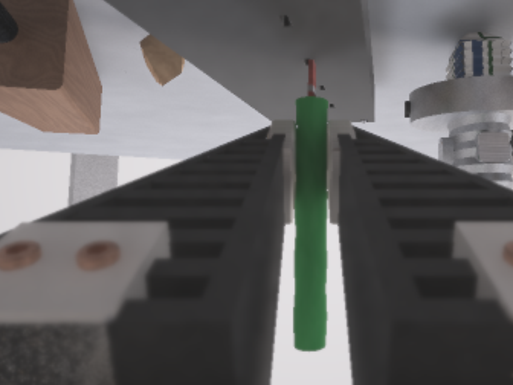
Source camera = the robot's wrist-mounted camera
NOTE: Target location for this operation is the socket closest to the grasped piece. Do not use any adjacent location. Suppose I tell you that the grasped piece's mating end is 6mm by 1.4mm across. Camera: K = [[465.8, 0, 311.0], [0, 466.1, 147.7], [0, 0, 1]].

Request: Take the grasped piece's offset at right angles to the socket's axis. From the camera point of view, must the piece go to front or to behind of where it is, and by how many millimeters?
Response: To behind, 3.0 mm
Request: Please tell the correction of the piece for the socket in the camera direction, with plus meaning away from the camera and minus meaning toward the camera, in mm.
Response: +3.0 mm
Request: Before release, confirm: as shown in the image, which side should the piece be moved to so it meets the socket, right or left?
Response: Left
